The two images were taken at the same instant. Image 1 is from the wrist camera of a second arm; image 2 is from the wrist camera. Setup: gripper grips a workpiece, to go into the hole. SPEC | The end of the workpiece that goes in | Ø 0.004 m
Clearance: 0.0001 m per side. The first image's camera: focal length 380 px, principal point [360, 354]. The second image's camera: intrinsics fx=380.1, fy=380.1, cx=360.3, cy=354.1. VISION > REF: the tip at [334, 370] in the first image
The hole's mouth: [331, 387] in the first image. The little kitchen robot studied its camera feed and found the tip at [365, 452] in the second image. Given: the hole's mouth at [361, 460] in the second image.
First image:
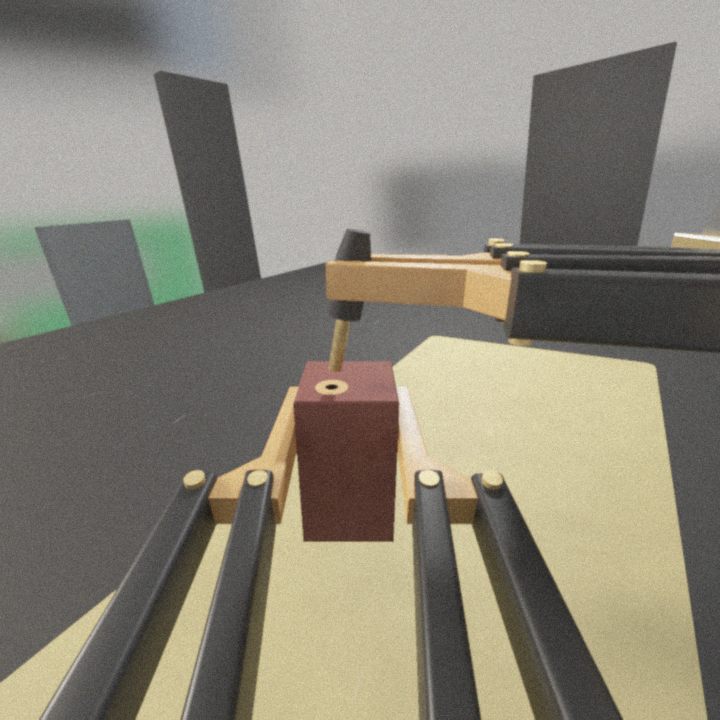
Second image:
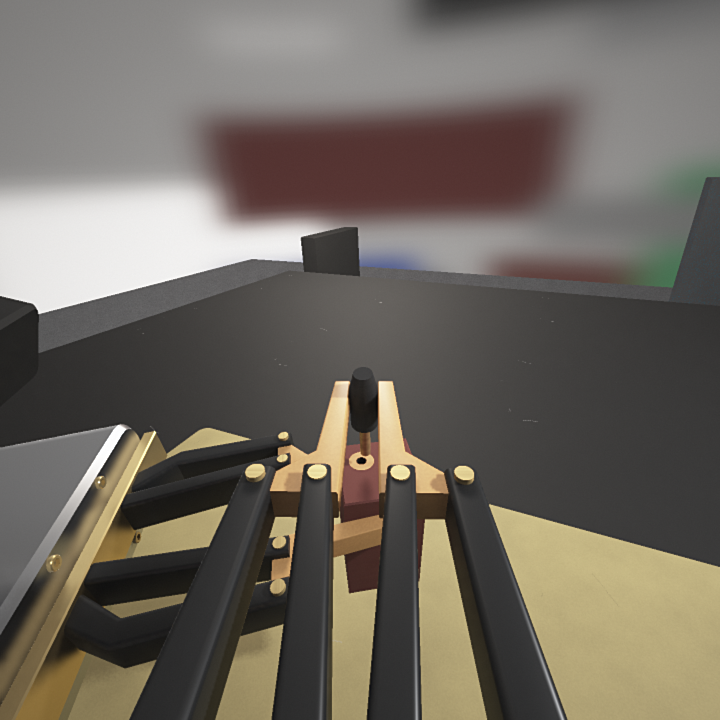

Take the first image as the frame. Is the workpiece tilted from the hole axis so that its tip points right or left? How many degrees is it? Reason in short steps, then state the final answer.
Tip at [334, 370]
30 mm back along its center line: [351, 274]
If it were straight, that would be at [332, 272]
The difference has a component of 18.9 px right
At about 3.62 px/mm, that's 18.9 / 3.62 = 5.2 mm
Its tail end leans asin(5.2 / 30) = 10° that way, so its tip points left
Final answer: Left, 10°
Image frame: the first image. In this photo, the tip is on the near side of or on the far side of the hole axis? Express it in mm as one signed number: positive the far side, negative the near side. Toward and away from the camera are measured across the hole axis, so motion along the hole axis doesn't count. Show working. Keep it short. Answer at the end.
The first image: tip at [334, 370], hole at [331, 387]
The second image: tip at [365, 452], hole at [361, 460]
Let g be the gap along the axis, d the offset away from the first image's camera, and s the offset to the right in the first image
s ≈ 1.1 mm
In the first image it looks 5.0 mm out along the axis: 0.9 g + 0.45 d = 5.0
In the second image it looks 1.6 mm across the axis (right is positive): 0.98 d + 0.21 s = 1.6
Solving: g = 4.9 mm, d = 1.4 mm
Final answer: 1.4
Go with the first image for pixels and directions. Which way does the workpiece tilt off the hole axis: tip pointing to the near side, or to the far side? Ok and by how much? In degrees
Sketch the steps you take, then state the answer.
Tip at [334, 370]
30 mm back along its center line: [351, 274]
If it were straight, that would be at [332, 272]
The difference has a component of 0.9 px to the near side
At about 0.62 px/mm, that's 0.9 / 0.62 = 1.5 mm
Its tail end leans asin(1.5 / 30) = 3° that way, so its tip points to the far side
Final answer: Far side, 3°
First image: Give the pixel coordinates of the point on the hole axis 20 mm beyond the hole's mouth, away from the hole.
[329, 324]
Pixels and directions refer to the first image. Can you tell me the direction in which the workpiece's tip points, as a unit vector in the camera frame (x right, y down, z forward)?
[-0.18, 0.90, 0.40]
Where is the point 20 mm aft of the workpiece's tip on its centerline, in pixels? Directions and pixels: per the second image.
[364, 418]
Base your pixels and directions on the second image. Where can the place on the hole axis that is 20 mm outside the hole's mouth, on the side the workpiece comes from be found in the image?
[360, 421]
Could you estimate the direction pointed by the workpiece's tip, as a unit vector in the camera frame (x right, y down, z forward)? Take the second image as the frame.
[0.03, 0.78, 0.63]
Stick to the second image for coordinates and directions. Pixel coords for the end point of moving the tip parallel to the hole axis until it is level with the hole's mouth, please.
[365, 462]
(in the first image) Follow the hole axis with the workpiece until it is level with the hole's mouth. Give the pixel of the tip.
[335, 384]
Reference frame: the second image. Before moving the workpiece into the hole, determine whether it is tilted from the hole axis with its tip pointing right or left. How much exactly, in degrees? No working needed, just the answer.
Right, 1°
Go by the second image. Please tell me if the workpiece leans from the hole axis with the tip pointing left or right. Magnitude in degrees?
Right, 1°
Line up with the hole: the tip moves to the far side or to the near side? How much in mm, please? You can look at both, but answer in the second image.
Far side, 0.7 mm
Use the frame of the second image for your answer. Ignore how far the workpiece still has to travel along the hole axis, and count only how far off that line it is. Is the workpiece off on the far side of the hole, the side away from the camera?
No
